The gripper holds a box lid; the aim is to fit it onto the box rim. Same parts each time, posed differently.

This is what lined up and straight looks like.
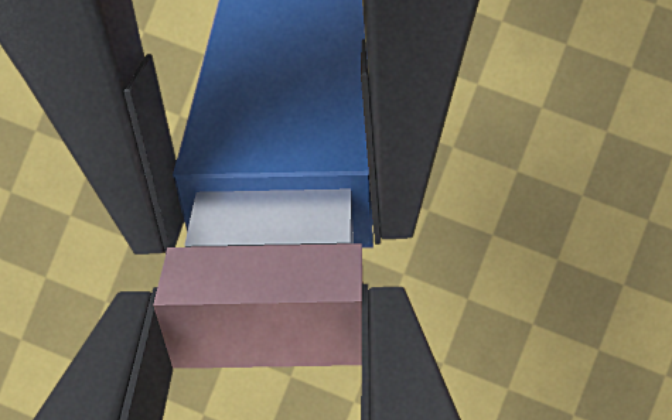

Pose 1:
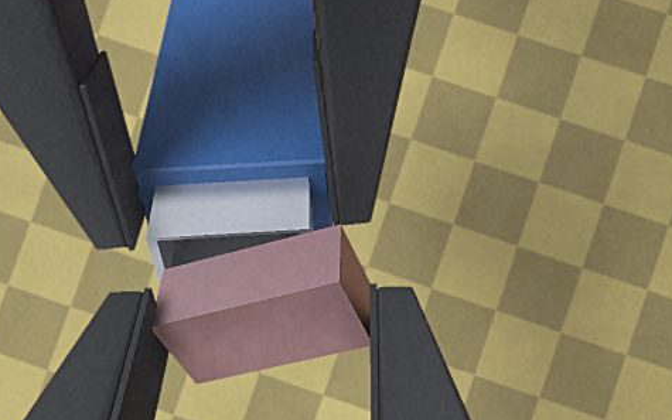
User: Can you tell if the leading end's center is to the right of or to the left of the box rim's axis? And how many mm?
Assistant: right, 7.1 mm
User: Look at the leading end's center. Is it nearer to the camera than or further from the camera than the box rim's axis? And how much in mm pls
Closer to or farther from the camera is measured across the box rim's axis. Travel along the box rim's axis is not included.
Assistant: nearer, 1.6 mm
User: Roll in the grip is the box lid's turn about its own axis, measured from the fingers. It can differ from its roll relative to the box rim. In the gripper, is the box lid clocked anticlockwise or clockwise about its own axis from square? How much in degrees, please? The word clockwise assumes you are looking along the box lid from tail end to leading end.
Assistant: anticlockwise, 18°
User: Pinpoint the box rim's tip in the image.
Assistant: (232, 258)
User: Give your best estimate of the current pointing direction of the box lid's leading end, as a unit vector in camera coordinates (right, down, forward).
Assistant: [-0.01, -0.70, 0.72]
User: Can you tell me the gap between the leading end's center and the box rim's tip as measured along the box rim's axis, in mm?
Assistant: 6.2 mm

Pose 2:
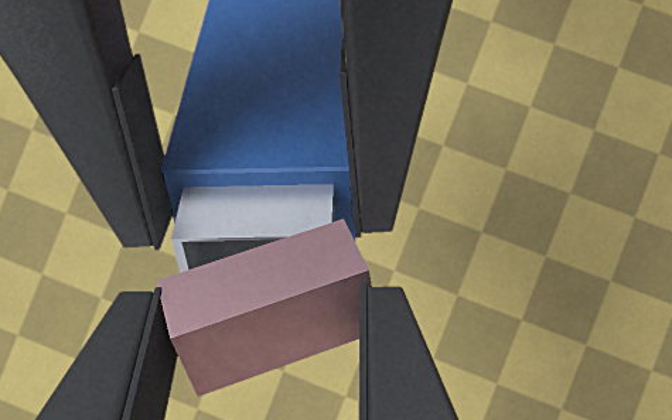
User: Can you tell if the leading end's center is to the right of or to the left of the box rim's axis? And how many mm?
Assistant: right, 1.6 mm
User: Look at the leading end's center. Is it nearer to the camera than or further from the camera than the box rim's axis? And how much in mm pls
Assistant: nearer, 3.2 mm
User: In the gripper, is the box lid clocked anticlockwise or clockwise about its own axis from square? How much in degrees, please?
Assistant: anticlockwise, 5°
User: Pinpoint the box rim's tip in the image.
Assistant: (255, 261)
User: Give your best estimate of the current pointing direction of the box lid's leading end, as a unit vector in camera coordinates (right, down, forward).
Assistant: [-0.34, -0.66, 0.67]
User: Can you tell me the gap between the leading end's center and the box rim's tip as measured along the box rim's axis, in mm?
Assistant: 7.7 mm
